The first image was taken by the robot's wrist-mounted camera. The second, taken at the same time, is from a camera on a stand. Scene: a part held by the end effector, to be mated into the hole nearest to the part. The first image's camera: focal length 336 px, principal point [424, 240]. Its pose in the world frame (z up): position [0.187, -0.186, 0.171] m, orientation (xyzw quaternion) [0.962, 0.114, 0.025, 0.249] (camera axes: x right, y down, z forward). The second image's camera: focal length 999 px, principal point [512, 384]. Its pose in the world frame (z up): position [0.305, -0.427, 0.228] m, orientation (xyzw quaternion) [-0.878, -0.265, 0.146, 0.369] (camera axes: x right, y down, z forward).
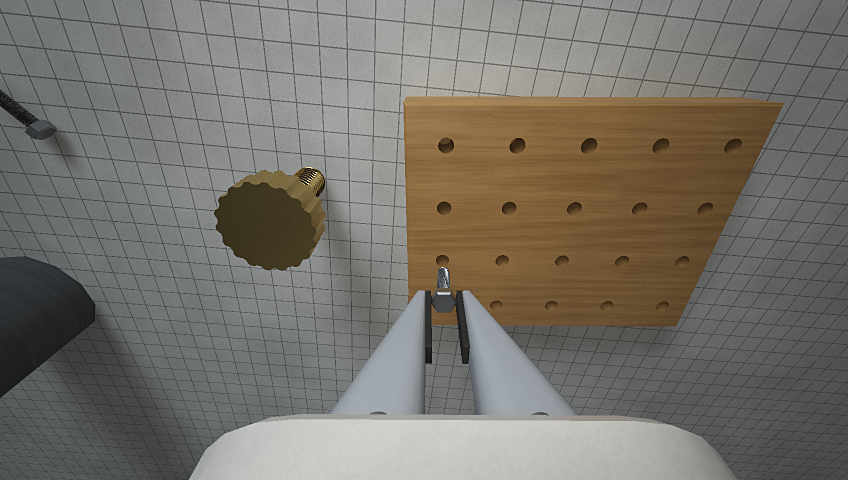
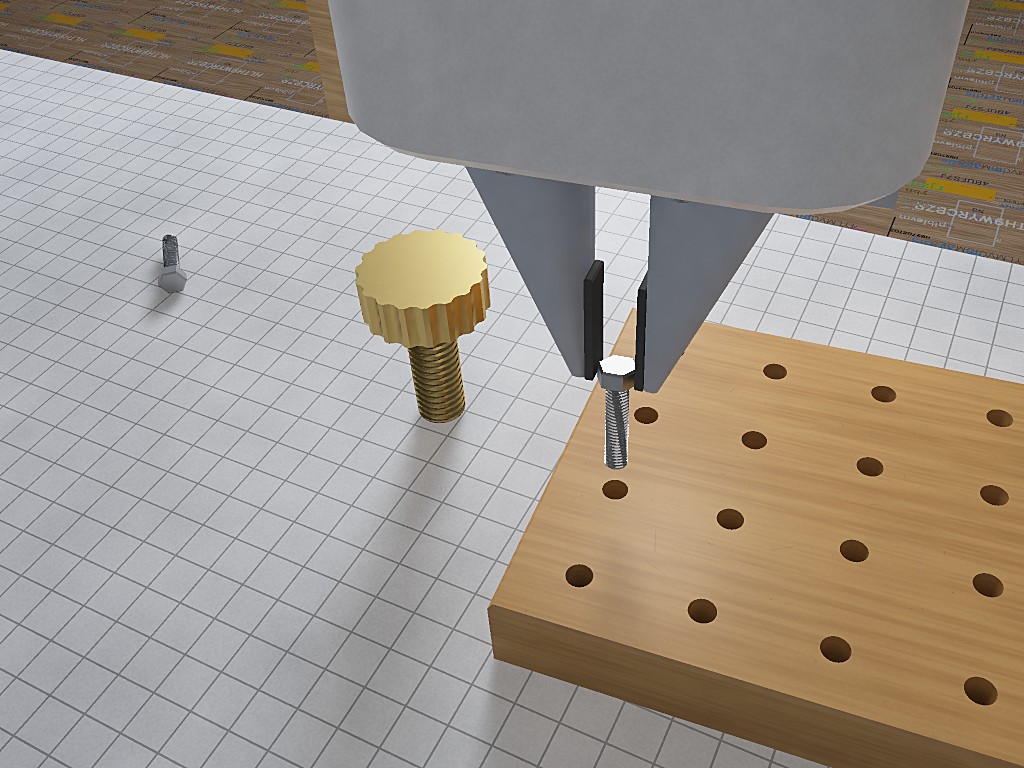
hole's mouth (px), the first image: [442, 260]
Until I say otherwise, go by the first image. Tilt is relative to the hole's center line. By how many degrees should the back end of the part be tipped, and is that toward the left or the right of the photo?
1.7°, toward the right.
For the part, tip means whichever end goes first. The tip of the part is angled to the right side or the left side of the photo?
It is angled to the right side.
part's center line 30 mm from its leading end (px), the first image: [443, 303]
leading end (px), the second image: [615, 463]
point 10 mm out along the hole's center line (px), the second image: [615, 464]
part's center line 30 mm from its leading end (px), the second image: [618, 365]
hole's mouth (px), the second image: [615, 489]
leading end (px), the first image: [443, 272]
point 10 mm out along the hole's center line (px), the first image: [443, 271]
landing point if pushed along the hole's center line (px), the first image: [442, 260]
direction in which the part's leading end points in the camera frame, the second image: [0.04, 0.84, 0.55]
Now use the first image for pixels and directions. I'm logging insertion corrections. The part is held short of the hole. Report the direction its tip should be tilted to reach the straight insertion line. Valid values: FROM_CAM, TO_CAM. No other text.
TO_CAM
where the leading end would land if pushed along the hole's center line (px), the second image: [615, 490]
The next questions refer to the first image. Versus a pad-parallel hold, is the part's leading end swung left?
no
